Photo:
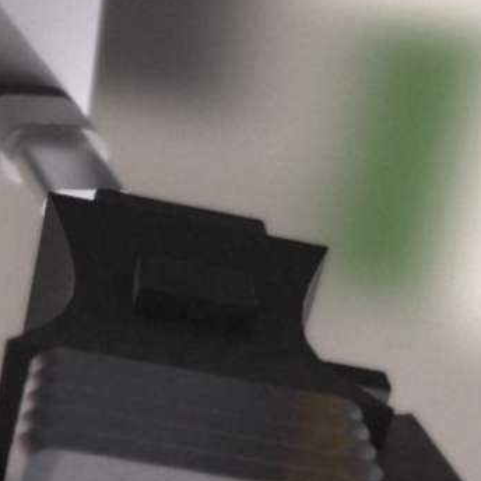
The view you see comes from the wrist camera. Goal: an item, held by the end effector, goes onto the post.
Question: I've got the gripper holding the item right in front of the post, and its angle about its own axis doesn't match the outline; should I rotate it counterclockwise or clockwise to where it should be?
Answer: Rotate it 4.0° counterclockwise.

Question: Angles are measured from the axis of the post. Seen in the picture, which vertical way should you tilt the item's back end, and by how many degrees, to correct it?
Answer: Down, 2.9°

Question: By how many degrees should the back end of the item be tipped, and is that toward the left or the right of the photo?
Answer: 18.1°, toward the right.

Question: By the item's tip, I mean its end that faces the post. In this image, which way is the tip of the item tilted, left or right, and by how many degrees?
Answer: Right, 18.1 degrees

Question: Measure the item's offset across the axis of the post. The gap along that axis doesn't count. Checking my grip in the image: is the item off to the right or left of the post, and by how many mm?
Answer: Right, 4.3 mm

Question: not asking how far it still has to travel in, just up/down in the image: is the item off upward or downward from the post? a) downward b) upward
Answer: b

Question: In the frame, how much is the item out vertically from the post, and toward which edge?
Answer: 4.8 mm, toward the top edge

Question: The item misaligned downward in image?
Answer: No
